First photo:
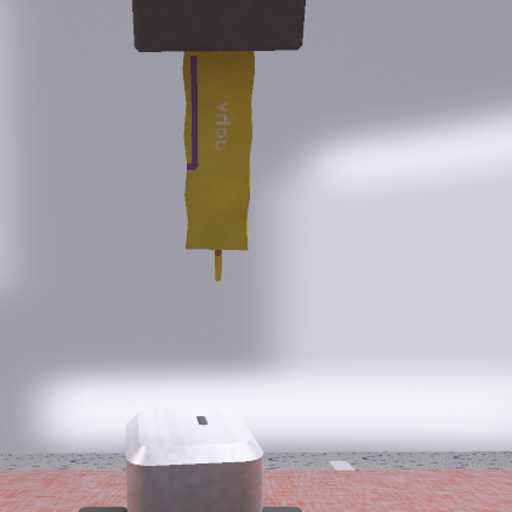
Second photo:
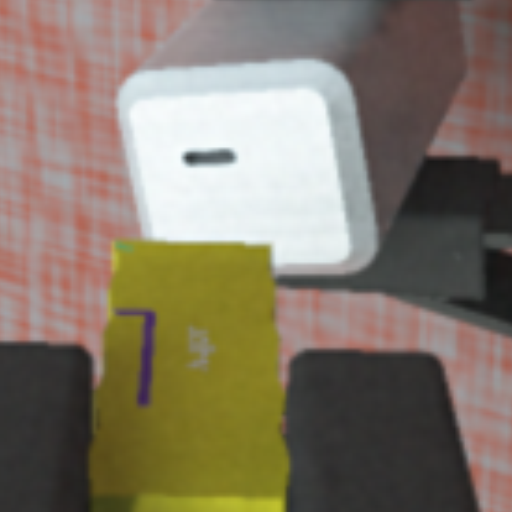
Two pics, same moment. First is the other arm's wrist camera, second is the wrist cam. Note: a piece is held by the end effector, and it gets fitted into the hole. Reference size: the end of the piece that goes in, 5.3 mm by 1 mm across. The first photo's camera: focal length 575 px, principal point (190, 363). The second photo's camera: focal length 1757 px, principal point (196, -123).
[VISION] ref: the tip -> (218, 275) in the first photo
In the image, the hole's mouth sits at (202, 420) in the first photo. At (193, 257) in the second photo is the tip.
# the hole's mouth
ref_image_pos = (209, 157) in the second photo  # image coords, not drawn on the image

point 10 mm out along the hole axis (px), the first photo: (202, 369)
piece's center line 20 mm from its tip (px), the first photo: (220, 151)
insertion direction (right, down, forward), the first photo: [0.00, 0.98, 0.21]
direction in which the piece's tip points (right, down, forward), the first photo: [0.01, 0.87, 0.50]
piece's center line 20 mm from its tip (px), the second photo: (190, 371)
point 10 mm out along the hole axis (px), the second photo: (178, 196)
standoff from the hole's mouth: 28.0 mm
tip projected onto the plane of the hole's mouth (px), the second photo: (279, 138)
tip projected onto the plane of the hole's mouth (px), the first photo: (217, 433)
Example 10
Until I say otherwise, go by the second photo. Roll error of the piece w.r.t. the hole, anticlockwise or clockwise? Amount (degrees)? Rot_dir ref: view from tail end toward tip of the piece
12° clockwise
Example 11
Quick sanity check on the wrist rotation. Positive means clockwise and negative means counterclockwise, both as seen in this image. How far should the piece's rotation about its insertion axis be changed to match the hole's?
-12°
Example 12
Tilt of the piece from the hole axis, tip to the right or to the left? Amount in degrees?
18° left
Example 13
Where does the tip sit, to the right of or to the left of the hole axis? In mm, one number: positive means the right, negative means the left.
7.7
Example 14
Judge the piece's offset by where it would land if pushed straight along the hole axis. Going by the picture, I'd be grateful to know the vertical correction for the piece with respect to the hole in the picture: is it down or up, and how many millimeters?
Down, 3.3 mm
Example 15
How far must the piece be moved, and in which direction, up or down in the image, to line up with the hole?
3.3 mm down
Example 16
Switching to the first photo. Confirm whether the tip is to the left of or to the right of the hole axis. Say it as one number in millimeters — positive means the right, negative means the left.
2.9
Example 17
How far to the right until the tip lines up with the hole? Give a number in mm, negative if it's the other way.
-2.9
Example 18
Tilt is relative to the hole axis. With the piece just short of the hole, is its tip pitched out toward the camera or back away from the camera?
Back away from the camera
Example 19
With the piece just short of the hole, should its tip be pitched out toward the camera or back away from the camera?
Out toward the camera
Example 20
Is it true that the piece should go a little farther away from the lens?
Yes
